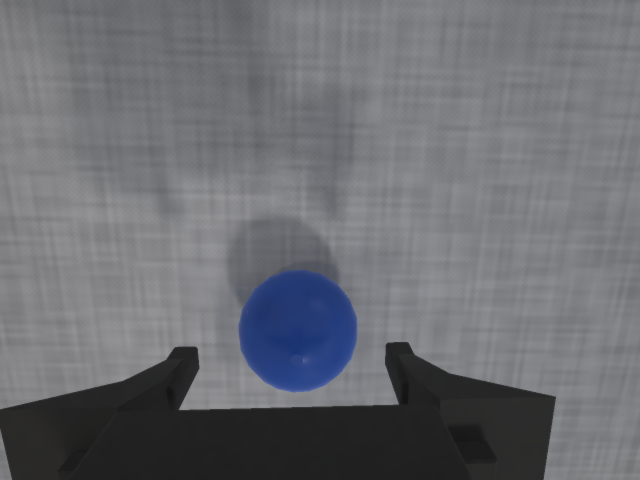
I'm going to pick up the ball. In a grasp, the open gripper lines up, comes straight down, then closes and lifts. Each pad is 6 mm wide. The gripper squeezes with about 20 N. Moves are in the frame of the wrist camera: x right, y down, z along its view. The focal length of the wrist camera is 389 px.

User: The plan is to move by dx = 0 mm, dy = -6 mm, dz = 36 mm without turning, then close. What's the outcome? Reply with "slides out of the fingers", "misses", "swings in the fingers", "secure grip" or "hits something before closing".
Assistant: secure grip
